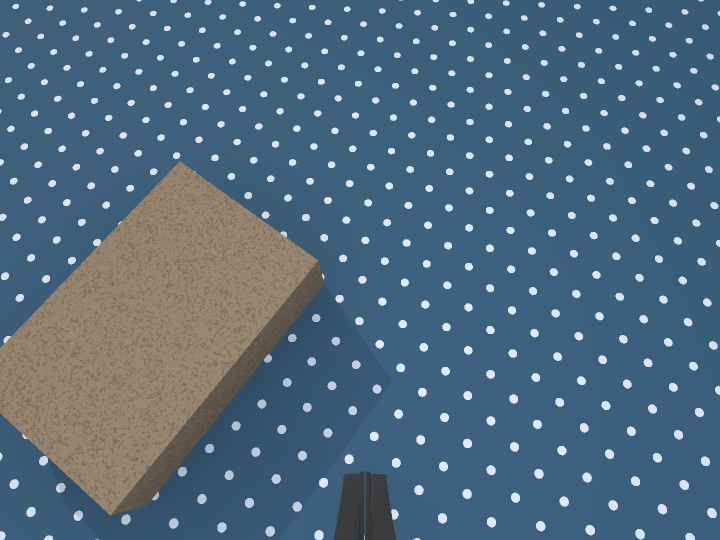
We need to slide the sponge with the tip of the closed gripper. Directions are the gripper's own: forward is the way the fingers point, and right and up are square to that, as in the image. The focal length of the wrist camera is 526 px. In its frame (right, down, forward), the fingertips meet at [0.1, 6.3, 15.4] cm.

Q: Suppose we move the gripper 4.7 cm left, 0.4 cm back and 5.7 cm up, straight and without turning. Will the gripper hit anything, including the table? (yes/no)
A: no

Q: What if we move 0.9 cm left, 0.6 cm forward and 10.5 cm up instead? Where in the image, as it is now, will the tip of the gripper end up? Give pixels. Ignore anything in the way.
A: [329, 111]
